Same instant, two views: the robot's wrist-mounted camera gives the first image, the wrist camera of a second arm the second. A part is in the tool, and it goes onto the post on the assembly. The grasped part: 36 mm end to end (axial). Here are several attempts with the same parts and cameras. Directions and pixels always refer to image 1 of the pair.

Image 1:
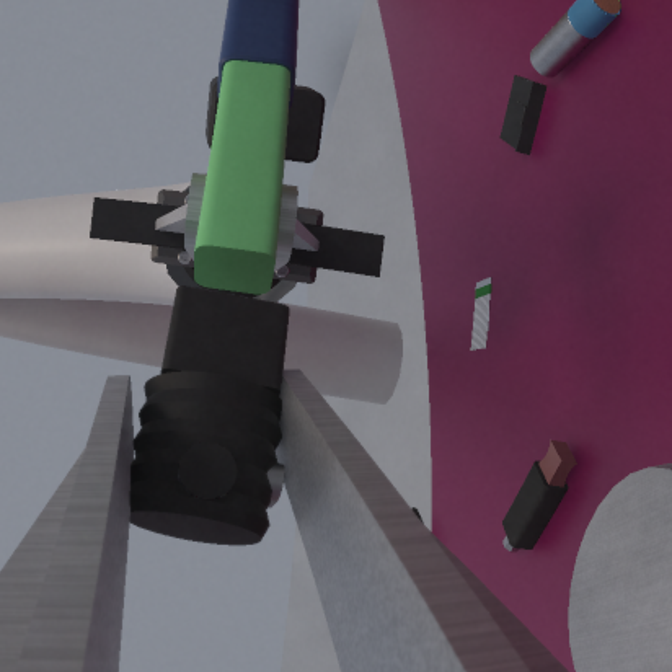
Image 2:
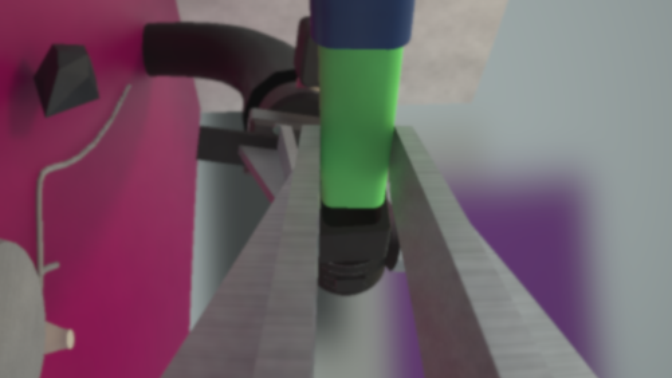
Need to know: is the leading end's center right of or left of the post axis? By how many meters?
0.000 m

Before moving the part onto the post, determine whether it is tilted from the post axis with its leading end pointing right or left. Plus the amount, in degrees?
0 degrees

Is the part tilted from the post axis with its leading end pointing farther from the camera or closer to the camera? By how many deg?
0 degrees

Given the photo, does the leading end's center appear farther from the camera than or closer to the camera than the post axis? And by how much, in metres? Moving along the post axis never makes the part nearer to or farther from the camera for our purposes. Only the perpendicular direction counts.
closer, 0.002 m

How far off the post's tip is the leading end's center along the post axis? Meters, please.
0.011 m

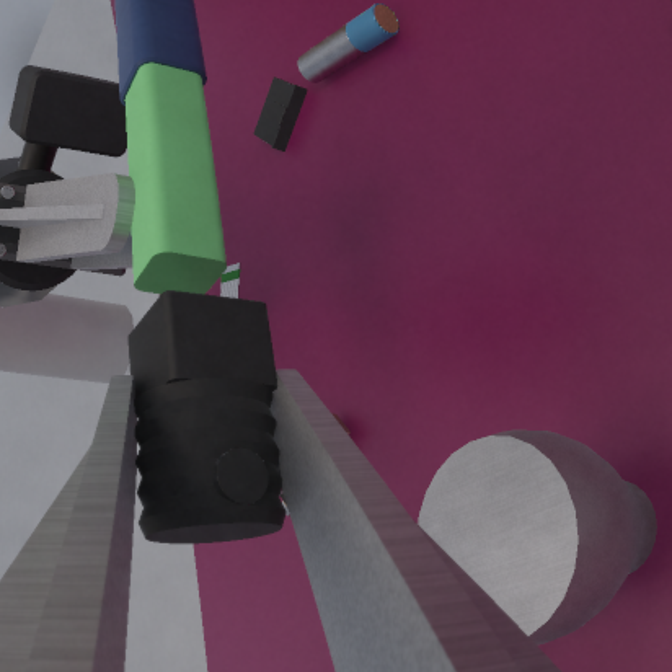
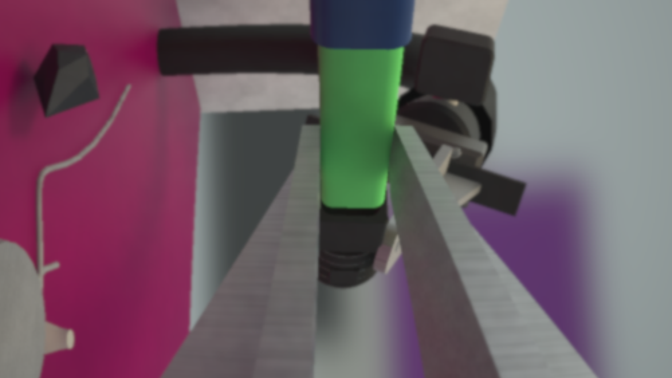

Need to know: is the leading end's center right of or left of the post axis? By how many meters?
right, 0.002 m

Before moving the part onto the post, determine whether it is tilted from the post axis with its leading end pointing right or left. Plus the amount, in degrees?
left, 1 degree

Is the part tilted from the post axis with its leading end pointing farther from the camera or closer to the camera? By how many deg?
closer, 2 degrees

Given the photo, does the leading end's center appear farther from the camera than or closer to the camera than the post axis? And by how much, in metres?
closer, 0.004 m

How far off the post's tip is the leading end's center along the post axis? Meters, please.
0.011 m
